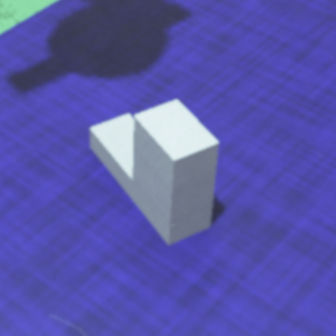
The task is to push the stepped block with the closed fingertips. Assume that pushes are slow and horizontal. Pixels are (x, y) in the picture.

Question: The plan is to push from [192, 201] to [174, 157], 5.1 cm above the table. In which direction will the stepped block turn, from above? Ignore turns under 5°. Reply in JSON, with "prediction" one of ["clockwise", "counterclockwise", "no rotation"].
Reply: {"prediction": "no rotation"}
